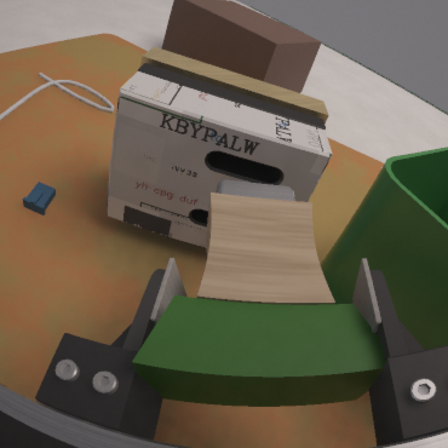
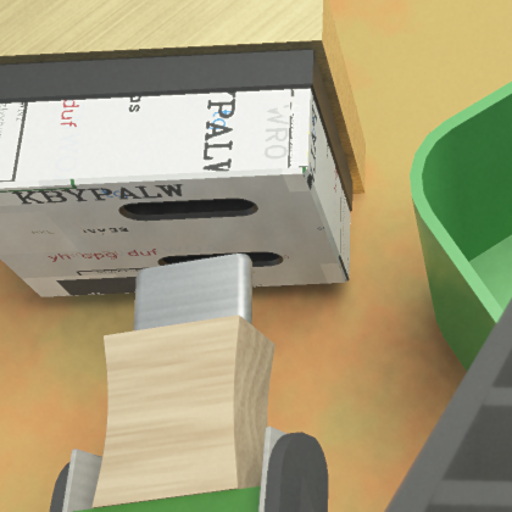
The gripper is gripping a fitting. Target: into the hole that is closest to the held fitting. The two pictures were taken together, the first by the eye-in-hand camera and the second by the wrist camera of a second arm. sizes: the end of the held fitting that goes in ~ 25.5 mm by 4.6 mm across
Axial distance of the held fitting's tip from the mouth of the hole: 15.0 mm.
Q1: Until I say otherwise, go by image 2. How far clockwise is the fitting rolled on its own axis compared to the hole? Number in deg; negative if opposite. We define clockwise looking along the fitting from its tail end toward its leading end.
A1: -9
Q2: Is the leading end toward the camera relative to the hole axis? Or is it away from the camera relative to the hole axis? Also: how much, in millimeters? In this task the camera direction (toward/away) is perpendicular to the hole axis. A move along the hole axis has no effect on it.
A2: toward, 5.1 mm
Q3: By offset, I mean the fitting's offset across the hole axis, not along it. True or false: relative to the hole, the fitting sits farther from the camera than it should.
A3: False
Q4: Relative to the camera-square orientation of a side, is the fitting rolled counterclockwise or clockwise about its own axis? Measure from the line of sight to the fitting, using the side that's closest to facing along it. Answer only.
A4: counterclockwise
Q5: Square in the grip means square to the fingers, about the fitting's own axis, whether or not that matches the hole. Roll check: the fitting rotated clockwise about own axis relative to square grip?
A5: yes
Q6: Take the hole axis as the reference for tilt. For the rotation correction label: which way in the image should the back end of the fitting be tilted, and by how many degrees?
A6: Left, 3°
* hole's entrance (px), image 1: [244, 169]
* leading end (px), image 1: [255, 188]
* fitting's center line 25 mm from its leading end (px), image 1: [257, 245]
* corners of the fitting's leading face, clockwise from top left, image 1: [220, 178], [292, 186], [289, 196], [219, 189]
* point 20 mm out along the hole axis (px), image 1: [240, 204]
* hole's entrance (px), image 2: [188, 209]
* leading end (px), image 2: [194, 264]
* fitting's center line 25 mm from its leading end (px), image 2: [190, 380]
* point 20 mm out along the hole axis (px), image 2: [181, 295]
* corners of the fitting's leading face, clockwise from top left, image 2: [136, 269], [243, 252], [251, 260], [146, 276]
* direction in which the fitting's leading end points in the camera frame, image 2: [-0.09, -0.88, 0.46]
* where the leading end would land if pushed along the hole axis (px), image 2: [199, 200]
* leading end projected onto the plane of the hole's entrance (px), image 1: [257, 163]
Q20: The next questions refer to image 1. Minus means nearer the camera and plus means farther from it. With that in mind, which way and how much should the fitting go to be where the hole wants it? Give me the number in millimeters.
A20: +3.4 mm
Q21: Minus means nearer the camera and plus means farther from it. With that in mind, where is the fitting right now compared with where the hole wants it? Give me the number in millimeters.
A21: -3.4 mm
